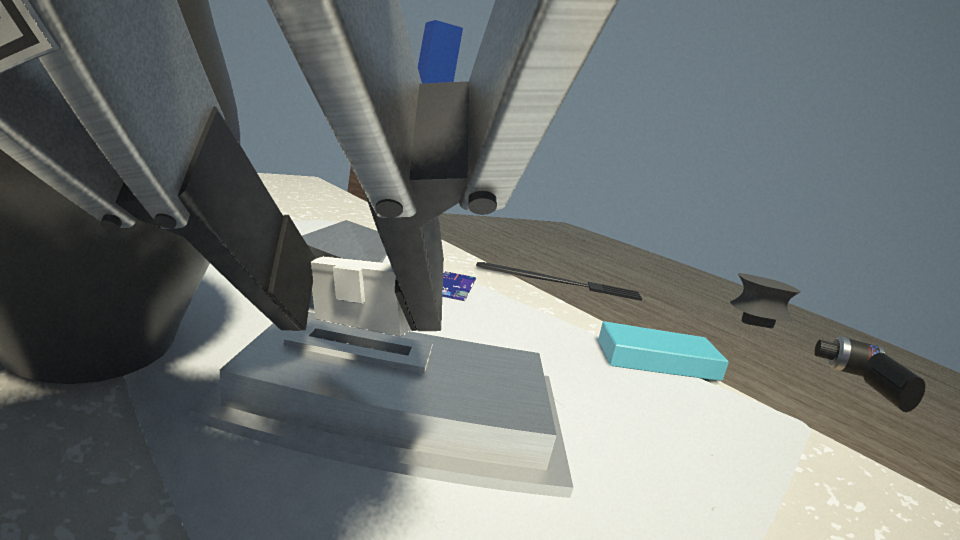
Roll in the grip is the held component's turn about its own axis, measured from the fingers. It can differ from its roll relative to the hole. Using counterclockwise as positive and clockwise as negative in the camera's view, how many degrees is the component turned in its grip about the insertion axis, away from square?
-26°

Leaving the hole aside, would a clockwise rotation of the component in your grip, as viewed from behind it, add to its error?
Yes

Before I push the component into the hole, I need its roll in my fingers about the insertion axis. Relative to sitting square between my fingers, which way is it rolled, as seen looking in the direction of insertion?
Clockwise

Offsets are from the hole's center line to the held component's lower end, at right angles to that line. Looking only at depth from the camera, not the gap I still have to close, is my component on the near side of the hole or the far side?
It's on the near side.

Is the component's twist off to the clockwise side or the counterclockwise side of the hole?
clockwise

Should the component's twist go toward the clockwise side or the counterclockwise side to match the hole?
counterclockwise

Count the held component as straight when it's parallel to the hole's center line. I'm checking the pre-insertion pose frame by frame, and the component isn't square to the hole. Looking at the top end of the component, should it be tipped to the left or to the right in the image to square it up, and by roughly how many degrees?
To the right, about 11°

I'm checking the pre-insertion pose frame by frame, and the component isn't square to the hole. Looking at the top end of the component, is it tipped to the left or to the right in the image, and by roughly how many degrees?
To the left, about 11°

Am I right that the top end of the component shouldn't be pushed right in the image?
No
